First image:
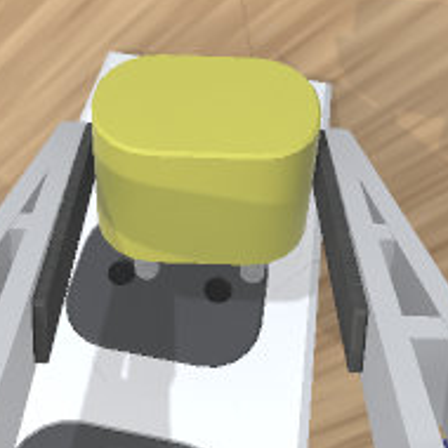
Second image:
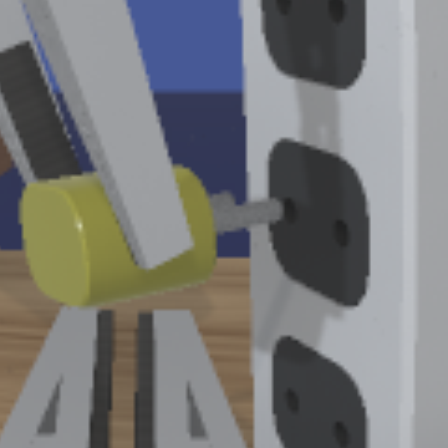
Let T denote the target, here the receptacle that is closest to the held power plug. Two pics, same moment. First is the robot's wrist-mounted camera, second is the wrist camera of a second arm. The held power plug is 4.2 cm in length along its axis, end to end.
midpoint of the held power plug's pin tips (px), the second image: (254, 205)
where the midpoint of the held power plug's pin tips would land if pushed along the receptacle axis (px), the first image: (198, 304)
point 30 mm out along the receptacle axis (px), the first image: (170, 175)
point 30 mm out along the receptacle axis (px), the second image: (175, 249)

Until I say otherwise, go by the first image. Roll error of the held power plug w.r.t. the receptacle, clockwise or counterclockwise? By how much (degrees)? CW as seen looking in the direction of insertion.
9 deg counterclockwise

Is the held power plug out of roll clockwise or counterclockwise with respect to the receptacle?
counterclockwise
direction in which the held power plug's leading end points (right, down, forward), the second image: [0.91, -0.11, 0.39]

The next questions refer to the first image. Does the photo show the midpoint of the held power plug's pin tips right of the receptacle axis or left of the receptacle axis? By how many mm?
5.6 mm right

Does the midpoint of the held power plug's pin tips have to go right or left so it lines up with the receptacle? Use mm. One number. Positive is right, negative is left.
-5.6

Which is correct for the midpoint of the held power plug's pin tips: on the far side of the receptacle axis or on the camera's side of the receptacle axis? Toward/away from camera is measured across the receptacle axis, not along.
camera's side
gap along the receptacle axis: 9.8 mm
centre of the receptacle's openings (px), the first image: (169, 281)
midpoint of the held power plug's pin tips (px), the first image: (199, 272)
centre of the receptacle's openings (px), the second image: (314, 221)
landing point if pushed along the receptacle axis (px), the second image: (297, 197)
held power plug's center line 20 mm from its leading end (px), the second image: (161, 224)

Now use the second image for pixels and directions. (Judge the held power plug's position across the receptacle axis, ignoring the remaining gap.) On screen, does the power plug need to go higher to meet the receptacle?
No
